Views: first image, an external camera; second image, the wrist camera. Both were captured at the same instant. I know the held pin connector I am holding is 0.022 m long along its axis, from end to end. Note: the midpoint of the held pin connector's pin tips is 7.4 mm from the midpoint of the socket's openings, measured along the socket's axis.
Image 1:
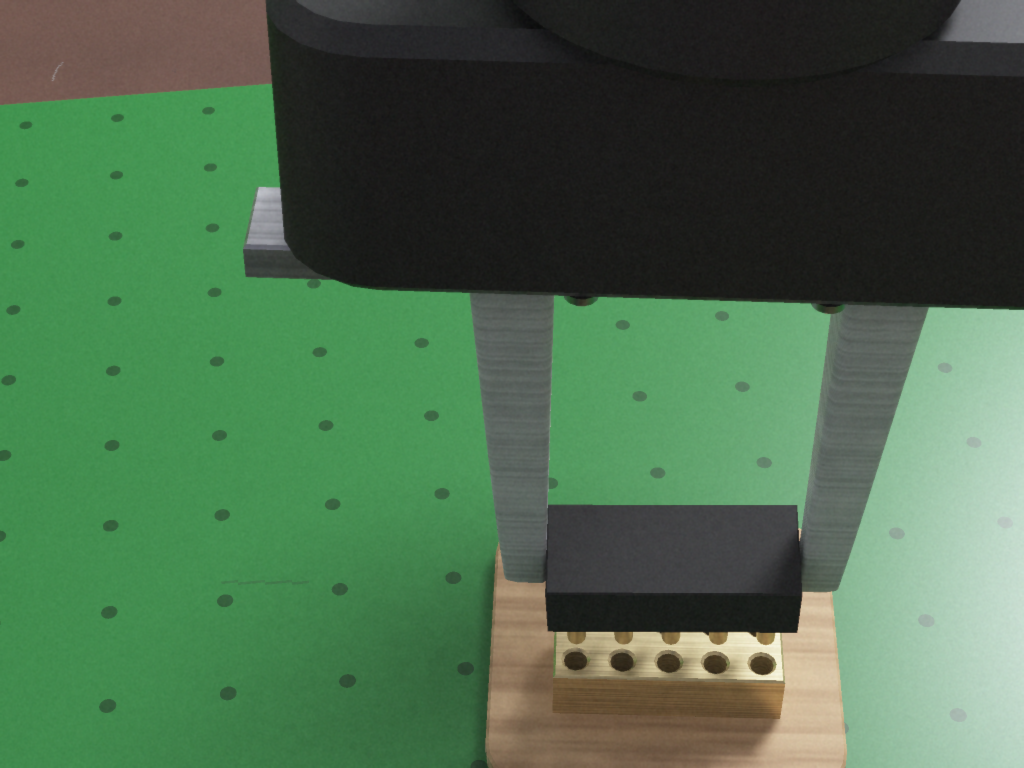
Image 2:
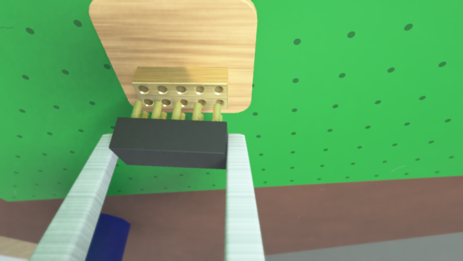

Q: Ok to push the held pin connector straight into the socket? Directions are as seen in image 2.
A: Not yet. Tilt the held pin connector's tail end 10° toward the camera, pivoting on its leading end. Then slide it straight in.
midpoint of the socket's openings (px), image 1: [668, 642]
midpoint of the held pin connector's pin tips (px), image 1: [670, 615]
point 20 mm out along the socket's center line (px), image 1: [674, 568]
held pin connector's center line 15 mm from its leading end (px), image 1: [671, 571]
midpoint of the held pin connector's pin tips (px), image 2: [180, 109]
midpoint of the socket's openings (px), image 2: [182, 96]
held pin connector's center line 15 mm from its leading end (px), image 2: [174, 141]
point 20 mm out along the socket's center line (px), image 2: [175, 133]
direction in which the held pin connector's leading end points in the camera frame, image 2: [0.05, -0.89, 0.46]
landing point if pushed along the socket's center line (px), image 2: [182, 96]
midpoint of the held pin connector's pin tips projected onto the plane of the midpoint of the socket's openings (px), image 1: [668, 642]
